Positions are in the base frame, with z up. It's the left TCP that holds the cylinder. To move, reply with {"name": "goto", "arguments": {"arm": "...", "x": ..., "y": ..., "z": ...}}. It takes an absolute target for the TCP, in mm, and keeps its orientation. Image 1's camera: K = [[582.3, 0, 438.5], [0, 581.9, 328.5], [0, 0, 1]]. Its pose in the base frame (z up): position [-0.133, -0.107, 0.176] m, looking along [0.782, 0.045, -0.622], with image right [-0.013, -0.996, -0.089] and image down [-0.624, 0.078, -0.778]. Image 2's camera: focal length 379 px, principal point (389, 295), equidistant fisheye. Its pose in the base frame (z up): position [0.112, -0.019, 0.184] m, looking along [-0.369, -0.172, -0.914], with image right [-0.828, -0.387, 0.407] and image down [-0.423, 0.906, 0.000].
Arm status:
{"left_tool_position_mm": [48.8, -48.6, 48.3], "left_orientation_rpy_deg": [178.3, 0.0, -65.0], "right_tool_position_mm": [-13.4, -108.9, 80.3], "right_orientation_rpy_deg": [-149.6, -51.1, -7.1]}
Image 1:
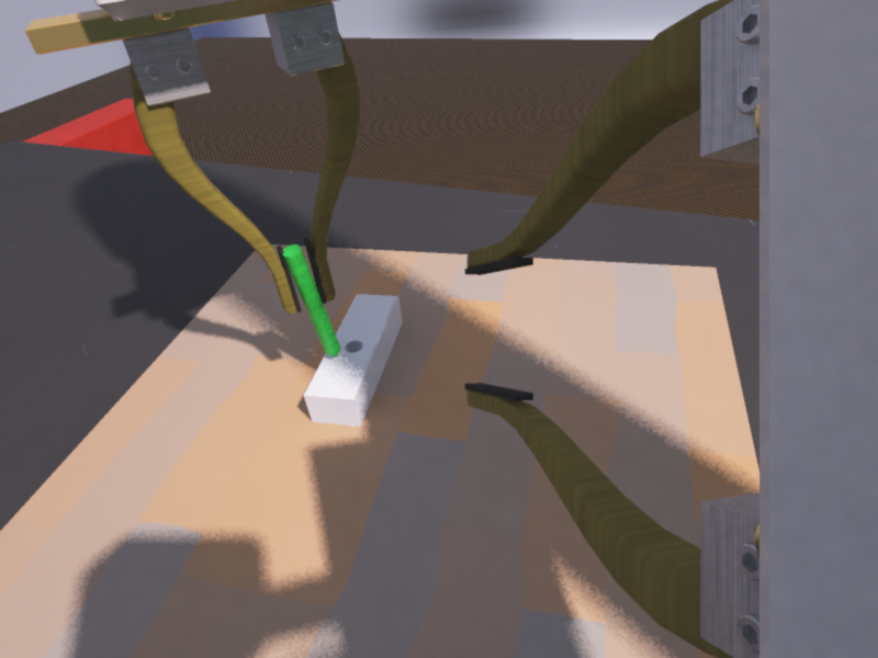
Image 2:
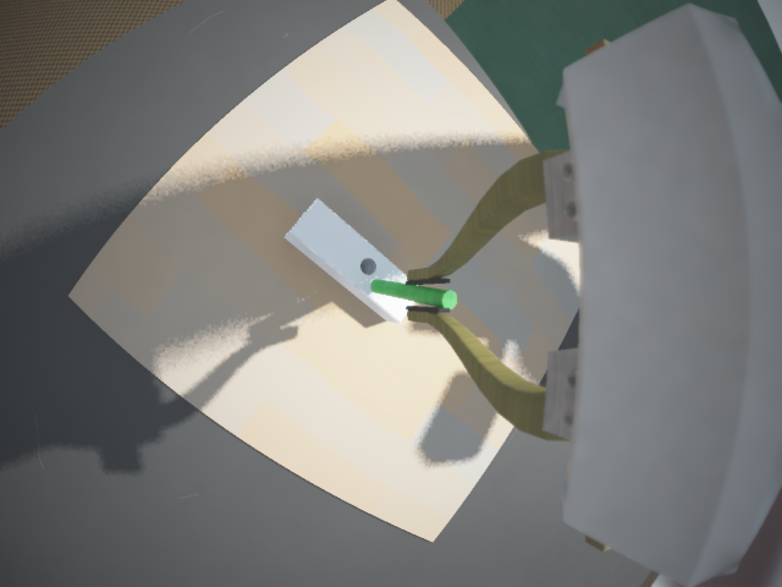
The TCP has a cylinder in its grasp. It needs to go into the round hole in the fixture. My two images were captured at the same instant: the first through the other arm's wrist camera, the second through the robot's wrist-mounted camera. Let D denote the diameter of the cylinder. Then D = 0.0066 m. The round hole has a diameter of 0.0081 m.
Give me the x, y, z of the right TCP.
[-13.4, -108.9, 80.3]
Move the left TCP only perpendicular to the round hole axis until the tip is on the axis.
{"name": "goto", "arguments": {"arm": "left", "x": 54.5, "y": -55.9, "z": 48.3}}
